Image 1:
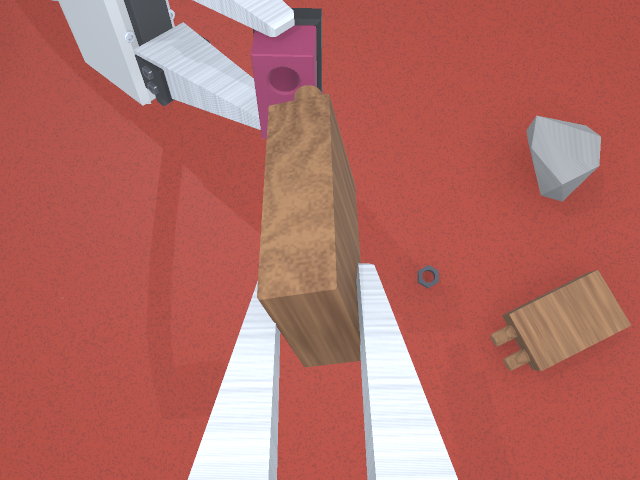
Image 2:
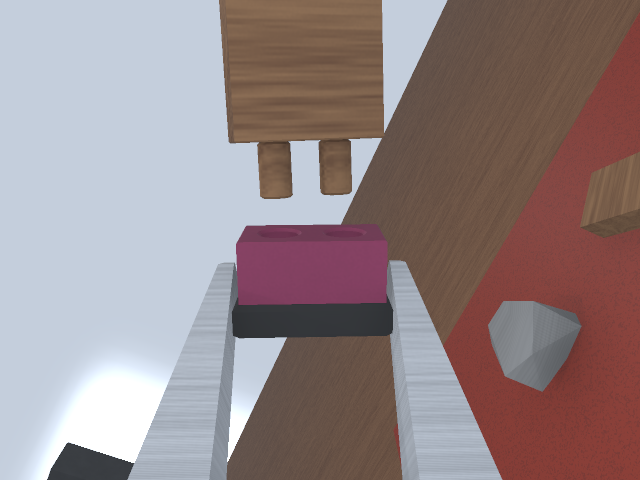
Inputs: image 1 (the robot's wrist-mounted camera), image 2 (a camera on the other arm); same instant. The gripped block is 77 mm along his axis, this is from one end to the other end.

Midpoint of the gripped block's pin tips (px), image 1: (314, 115)
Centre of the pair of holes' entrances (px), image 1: (285, 101)
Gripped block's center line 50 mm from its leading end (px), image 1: (316, 241)
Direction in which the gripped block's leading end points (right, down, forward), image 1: [-0.02, -0.81, 0.59]
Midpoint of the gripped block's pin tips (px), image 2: (306, 195)
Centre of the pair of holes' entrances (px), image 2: (311, 232)
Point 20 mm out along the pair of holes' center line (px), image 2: (311, 152)
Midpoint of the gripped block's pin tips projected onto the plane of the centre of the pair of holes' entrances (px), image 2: (307, 224)
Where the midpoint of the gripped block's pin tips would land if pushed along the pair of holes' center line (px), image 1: (316, 99)
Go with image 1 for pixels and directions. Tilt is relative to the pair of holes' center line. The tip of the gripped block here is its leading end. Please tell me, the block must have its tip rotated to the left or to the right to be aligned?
To the right.
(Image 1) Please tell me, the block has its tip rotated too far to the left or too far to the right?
Too far to the left.
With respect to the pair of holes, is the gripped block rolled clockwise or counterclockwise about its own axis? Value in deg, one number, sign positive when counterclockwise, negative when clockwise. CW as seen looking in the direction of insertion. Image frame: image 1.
13
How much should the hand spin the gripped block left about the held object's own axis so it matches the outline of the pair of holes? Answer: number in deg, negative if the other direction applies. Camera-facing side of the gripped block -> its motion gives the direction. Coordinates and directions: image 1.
-13
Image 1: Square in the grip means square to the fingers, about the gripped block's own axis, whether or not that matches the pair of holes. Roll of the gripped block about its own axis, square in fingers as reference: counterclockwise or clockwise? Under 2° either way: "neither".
Counterclockwise
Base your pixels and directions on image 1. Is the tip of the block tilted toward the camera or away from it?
away
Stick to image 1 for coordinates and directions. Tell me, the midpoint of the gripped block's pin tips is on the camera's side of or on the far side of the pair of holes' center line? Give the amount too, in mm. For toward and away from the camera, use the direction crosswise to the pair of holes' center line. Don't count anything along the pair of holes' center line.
Camera's side, 2.4 mm
